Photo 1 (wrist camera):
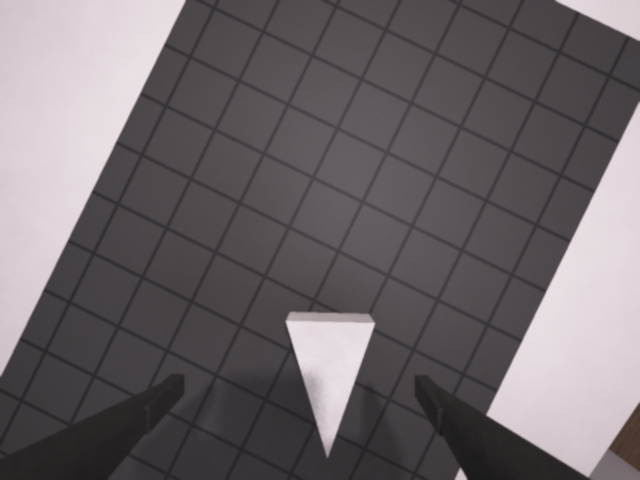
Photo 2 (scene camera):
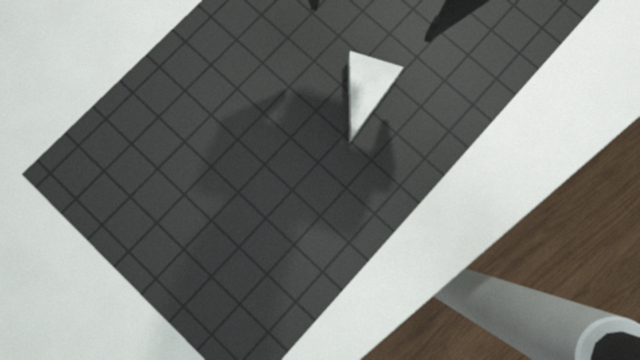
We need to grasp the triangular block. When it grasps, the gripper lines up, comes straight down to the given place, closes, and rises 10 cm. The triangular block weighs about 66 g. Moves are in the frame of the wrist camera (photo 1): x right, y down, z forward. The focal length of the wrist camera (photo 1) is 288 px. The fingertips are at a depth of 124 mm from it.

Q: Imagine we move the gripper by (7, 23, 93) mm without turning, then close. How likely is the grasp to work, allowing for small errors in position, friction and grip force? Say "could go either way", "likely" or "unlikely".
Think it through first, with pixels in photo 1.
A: Open fingertips: (251, 353) and (382, 353)
Their height above the table: 7 mm
Way in: clear.
The fingers overlap it by 18 mm from their tips.
Width at the pads: 45 mm
Once gripped, the pads press on it about 20° from head-on.
Weight: about 66 g
Center of mass: (328, 359), 2 mm horizontally from the middle of where it's gripped
The pads can hold that.
Answer: likely

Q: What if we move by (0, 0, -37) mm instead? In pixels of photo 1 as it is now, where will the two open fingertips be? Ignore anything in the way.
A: (128, 444) and (453, 446)

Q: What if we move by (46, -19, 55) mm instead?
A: (299, 310) and (458, 310)

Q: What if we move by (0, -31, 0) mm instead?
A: (184, 313) and (414, 314)

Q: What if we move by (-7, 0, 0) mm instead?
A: (168, 384) and (397, 385)
